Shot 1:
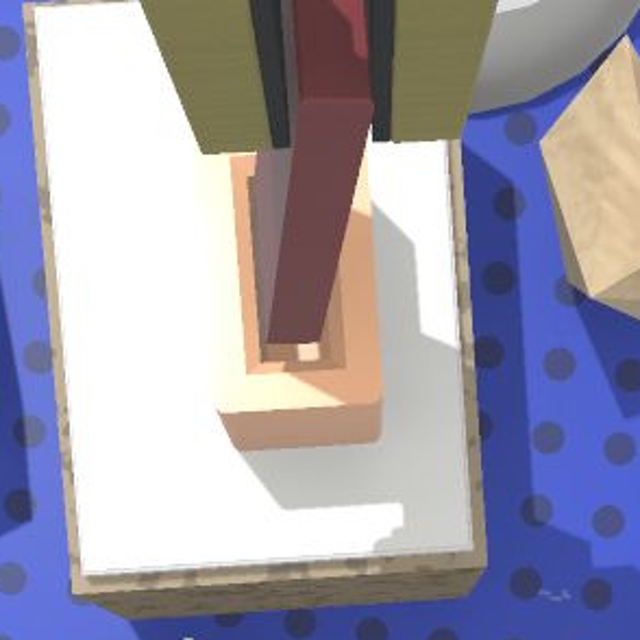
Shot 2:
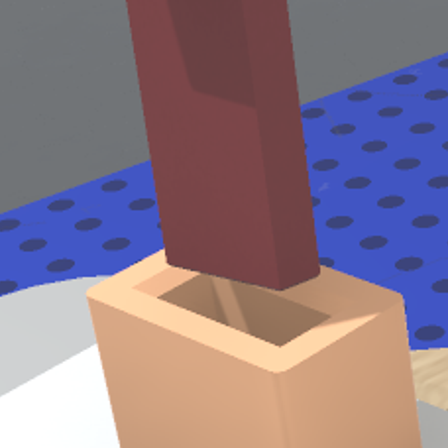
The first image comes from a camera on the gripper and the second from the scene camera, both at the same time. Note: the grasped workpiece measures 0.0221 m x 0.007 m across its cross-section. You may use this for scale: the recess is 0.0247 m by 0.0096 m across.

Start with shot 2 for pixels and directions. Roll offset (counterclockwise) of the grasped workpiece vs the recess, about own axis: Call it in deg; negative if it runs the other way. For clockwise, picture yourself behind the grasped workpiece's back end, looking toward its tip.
-0.1
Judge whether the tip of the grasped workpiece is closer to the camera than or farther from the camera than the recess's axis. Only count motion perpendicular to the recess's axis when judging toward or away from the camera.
Closer
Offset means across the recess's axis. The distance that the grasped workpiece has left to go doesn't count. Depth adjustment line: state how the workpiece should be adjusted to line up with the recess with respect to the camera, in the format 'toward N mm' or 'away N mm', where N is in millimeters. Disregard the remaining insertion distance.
away 0.9 mm
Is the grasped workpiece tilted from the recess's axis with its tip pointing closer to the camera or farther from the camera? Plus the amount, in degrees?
Closer, 9.8°
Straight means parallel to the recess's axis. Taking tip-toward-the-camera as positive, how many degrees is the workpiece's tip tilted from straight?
9.8 degrees
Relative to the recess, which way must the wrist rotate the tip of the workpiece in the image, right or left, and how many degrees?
Right, 1.9 degrees
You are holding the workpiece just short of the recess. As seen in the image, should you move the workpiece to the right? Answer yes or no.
No
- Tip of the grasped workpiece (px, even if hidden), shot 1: (286, 262)
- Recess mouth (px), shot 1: (288, 263)
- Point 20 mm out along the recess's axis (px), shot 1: (279, 208)
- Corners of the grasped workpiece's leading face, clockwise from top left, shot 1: (257, 183), (303, 183), (315, 341), (269, 342)
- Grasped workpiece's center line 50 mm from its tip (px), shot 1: (321, 32)
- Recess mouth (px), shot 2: (241, 294)
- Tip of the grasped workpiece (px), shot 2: (242, 271)
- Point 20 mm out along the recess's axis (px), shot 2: (217, 154)
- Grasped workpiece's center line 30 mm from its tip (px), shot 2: (210, 40)
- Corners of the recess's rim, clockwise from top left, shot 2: (152, 285), (205, 256), (334, 304), (280, 336)
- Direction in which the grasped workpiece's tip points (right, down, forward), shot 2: [0.08, 0.91, 0.40]
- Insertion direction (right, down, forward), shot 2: [0.08, 0.83, 0.55]
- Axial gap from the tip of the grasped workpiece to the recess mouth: 0.38 cm
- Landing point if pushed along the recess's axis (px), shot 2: (247, 297)
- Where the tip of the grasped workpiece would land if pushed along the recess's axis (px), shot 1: (288, 271)
